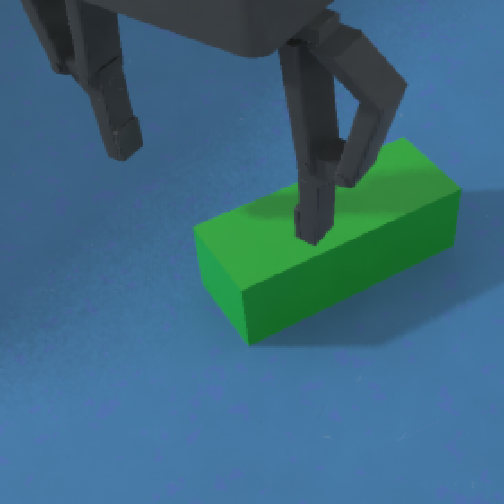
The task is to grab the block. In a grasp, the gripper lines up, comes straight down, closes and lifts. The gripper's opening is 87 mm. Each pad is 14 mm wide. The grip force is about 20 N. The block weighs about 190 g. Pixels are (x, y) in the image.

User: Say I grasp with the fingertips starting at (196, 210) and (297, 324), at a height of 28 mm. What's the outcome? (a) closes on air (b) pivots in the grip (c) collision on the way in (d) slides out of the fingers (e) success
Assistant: e
